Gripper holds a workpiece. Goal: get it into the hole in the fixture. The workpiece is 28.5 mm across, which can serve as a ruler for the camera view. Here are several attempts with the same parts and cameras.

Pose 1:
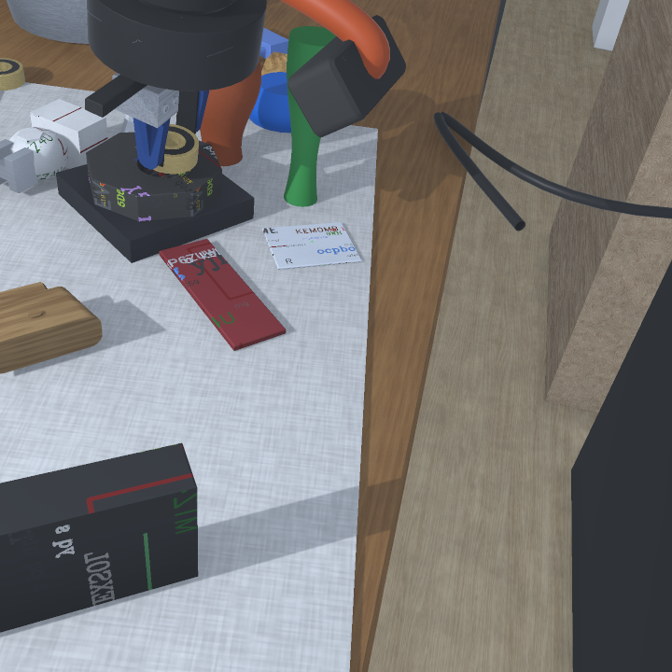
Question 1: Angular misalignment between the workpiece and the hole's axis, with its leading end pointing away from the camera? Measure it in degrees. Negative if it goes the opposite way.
7

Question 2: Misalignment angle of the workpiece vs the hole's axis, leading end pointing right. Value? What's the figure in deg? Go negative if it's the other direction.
-4
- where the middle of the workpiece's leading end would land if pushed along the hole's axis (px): (169, 168)

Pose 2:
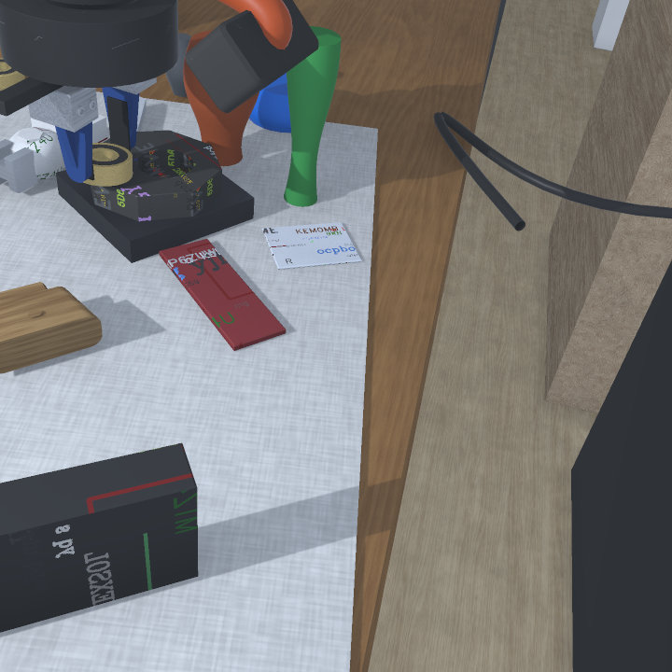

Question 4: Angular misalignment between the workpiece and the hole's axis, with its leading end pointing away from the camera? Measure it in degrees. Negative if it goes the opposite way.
-4

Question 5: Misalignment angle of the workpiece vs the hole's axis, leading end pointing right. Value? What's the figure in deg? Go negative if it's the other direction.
-3
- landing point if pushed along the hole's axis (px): (103, 176)
